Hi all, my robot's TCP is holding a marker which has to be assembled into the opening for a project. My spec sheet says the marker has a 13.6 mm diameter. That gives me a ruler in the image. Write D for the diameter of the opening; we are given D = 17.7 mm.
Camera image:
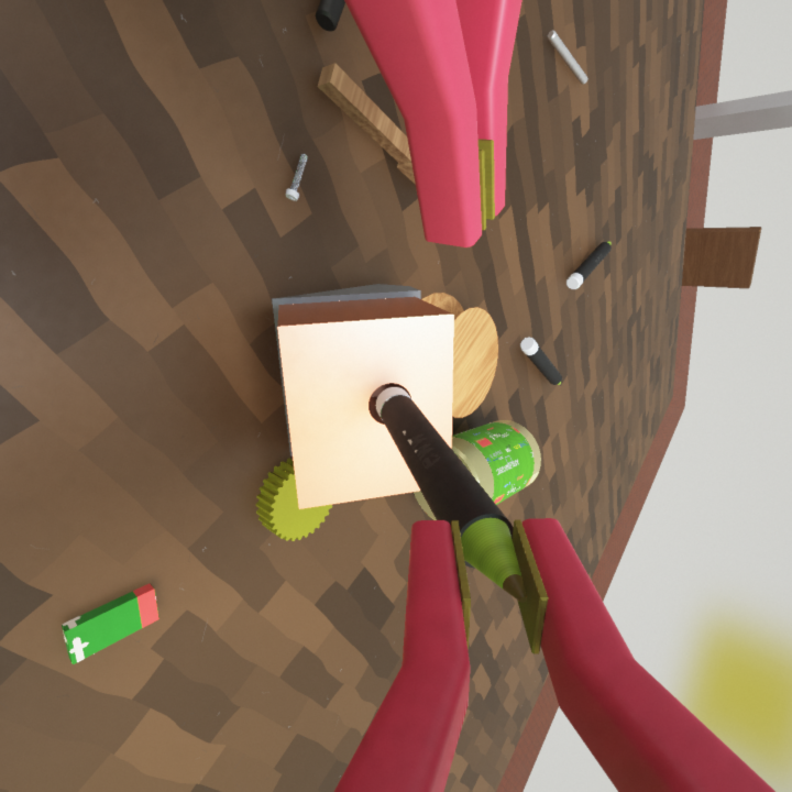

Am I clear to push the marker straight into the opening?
Yes. It's lined up and straight, so slide it straight in.
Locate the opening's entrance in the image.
(390, 404)
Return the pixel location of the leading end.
(392, 403)
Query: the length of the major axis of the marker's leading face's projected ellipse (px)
30
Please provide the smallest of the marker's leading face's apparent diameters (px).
27
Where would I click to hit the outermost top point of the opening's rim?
(390, 383)
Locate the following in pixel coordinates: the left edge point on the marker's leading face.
(377, 404)
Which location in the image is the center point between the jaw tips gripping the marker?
(484, 545)
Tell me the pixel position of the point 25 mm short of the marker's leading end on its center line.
(409, 428)
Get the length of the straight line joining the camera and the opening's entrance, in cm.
17.7 cm
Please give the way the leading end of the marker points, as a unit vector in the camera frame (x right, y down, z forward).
[-0.23, -0.33, 0.92]
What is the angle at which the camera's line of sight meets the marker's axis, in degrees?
24
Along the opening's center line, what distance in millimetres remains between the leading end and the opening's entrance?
2.0 mm
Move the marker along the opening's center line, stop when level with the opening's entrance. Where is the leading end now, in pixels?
(391, 401)
